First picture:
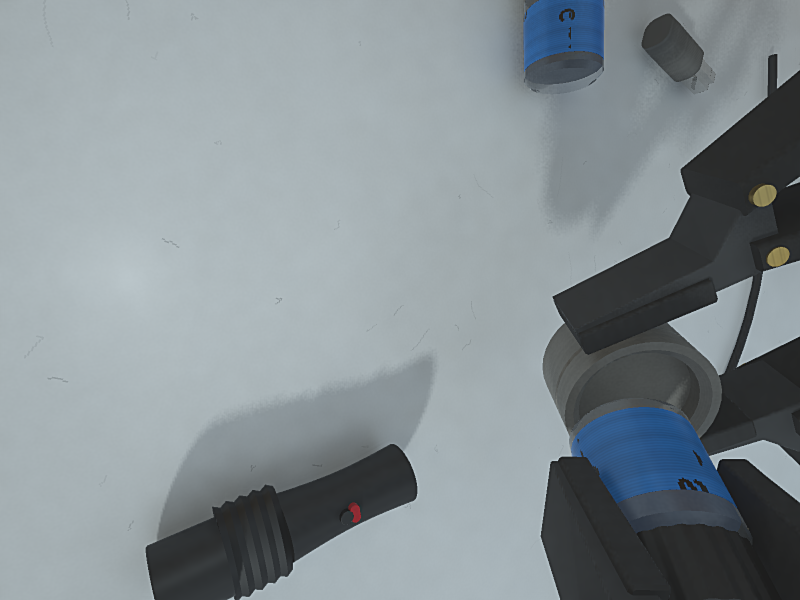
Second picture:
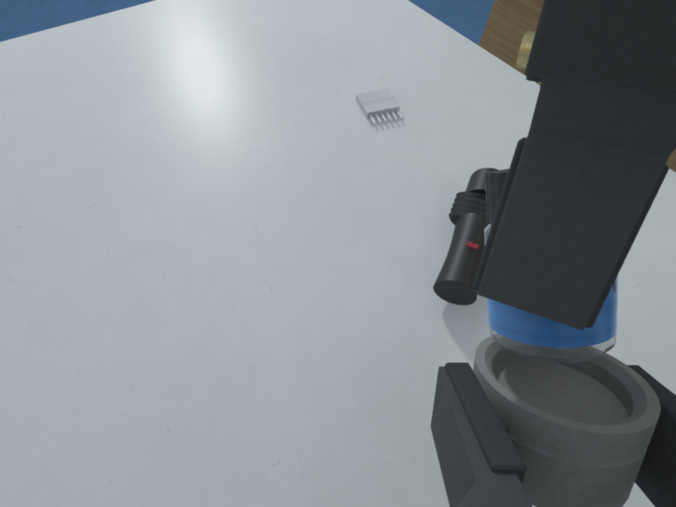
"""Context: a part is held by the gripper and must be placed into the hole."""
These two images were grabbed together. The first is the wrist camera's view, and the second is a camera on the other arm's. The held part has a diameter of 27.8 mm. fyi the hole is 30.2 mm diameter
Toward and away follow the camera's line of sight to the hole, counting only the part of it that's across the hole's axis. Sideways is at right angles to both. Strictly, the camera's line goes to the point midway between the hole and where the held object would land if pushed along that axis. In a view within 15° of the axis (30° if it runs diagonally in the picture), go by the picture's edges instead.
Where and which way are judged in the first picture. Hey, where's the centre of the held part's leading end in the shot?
(625, 431)

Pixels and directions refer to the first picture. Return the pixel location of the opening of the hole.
(641, 408)

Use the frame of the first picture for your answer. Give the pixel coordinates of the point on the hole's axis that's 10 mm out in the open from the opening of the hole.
(661, 434)

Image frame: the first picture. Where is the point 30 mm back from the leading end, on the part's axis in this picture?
(674, 555)

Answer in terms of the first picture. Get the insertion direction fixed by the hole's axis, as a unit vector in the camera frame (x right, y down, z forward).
[0.03, -0.41, 0.91]

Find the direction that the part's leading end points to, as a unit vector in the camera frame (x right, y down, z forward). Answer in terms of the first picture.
[0.08, -0.58, 0.81]

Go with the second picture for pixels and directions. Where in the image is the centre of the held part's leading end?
(548, 339)

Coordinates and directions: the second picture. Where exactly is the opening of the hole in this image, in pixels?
(559, 372)

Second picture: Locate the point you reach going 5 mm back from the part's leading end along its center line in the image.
(548, 321)

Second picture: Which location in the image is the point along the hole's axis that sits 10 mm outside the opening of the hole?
(568, 336)

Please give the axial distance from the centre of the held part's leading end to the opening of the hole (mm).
5.0 mm

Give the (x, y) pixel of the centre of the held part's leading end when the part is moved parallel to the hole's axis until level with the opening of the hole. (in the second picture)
(544, 356)

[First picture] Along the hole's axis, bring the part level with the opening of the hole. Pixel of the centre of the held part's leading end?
(617, 418)

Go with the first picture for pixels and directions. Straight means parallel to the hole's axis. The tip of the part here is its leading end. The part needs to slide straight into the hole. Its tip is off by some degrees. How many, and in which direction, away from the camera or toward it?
7 degrees, toward the camera.

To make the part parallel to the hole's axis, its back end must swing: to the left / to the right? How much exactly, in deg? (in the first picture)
right, 9°

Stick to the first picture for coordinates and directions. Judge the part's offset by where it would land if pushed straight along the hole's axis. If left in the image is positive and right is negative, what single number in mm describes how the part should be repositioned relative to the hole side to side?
-6.4 mm
